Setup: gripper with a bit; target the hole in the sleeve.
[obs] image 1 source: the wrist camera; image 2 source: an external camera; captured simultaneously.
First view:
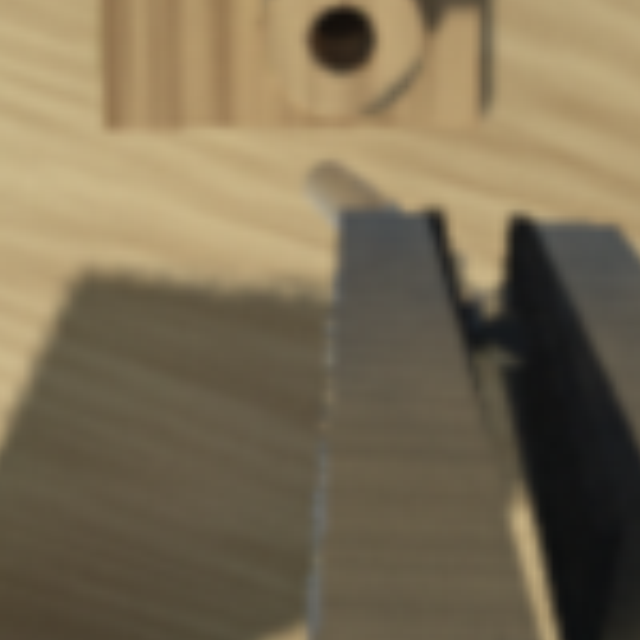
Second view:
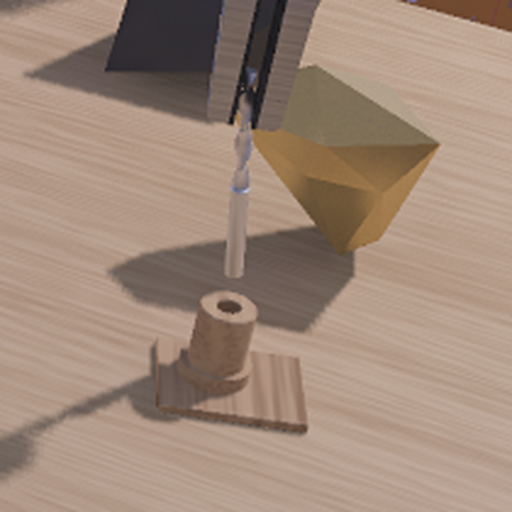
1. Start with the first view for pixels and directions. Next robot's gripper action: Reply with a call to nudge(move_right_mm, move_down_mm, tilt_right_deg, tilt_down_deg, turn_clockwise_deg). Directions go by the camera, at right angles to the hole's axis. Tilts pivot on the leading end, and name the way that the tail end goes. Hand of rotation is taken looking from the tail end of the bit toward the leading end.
nudge(1.2, -13.3, -8, 7, 0)
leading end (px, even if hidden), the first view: [328, 185]
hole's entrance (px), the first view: [343, 39]
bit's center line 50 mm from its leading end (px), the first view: [459, 293]
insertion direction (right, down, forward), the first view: [0.05, -0.30, 0.95]
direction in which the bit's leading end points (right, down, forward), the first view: [-0.10, -0.18, 0.98]
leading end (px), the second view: [233, 274]
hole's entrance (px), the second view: [229, 306]
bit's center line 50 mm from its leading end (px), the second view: [245, 116]
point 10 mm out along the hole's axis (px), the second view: [236, 274]
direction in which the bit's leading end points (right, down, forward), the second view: [0.06, 0.75, 0.66]
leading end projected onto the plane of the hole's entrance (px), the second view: [232, 279]
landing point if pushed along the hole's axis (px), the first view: [327, 180]
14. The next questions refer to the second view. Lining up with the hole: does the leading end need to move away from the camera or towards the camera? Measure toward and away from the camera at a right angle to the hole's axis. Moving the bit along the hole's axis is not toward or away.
towards
